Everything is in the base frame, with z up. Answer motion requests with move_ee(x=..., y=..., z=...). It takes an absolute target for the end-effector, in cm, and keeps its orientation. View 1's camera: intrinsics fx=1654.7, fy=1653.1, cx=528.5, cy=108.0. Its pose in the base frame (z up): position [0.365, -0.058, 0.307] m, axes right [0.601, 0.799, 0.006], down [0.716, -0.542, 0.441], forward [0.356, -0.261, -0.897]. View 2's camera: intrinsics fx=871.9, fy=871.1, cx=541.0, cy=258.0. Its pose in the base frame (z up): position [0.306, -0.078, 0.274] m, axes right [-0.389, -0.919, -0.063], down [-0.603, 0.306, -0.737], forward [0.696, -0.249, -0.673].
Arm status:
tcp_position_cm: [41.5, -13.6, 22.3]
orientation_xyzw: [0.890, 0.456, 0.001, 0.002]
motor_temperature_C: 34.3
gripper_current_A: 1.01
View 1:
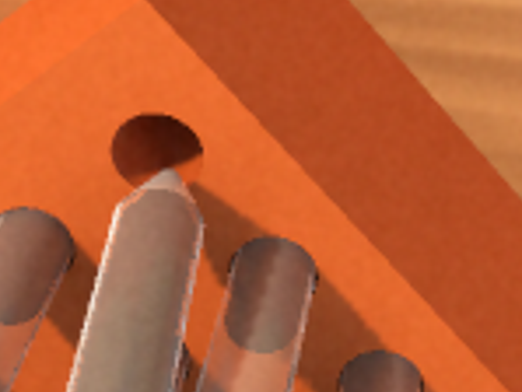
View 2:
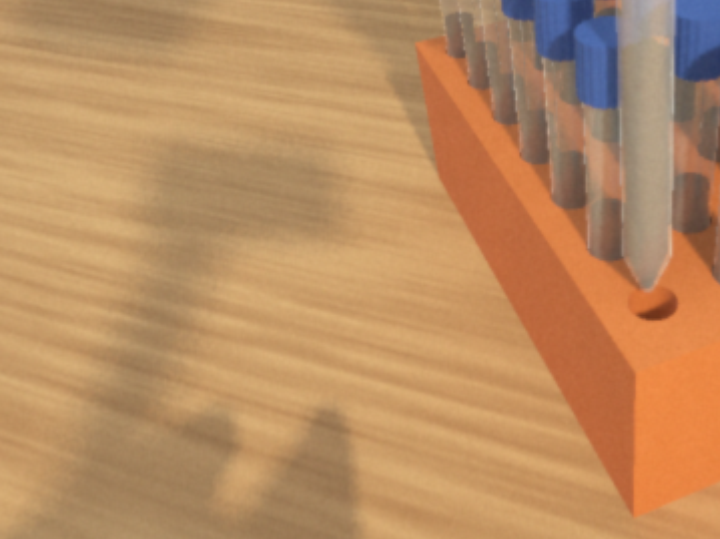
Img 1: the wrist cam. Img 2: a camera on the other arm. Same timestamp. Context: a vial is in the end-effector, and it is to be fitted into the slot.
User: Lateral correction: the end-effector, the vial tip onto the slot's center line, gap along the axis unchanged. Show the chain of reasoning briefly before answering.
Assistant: Now at [41.5, -13.6, 22.3]
Move by [-0.2, 0.0, 0.0]
x: 41.5 - 0.2 = 41.3
y: -13.6 + 0.0 = -13.6
z: 22.3 + 0.0 = 22.3
Final answer: move_ee(x=41.3, y=-13.6, z=22.3)
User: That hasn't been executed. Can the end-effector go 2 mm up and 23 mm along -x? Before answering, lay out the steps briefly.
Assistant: Now at [41.5, -13.6, 22.3]
Move by [-2.3, 0.0, 0.2]
x: 41.5 - 2.3 = 39.2
y: -13.6 + 0.0 = -13.6
z: 22.3 + 0.2 = 22.5
Final answer: move_ee(x=39.2, y=-13.6, z=22.5)
